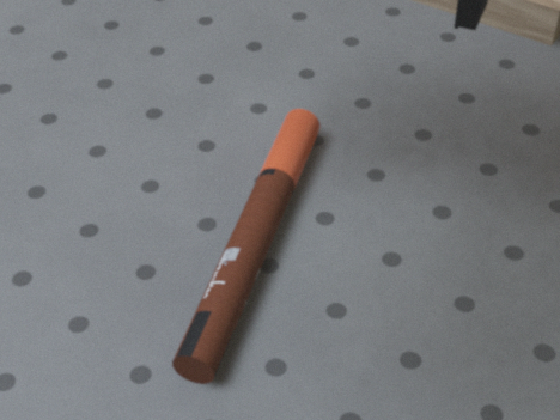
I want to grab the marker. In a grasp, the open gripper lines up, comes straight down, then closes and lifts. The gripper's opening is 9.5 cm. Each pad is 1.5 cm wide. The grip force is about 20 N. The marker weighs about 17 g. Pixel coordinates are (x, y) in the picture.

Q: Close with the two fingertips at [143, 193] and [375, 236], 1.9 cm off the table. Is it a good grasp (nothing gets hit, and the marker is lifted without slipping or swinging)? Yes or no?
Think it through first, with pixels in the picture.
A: Way in: clear.
Between the pads: nothing. They close 0.3 cm short of it.
Answer: No
